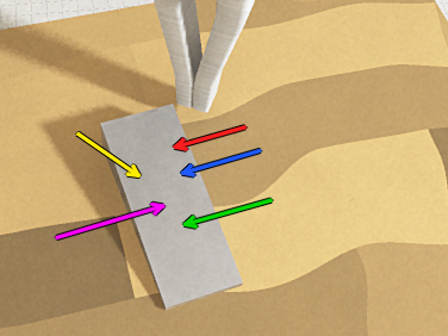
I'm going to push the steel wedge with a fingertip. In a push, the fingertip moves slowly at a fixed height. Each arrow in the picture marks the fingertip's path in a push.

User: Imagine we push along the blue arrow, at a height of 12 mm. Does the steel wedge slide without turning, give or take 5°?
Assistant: Yes
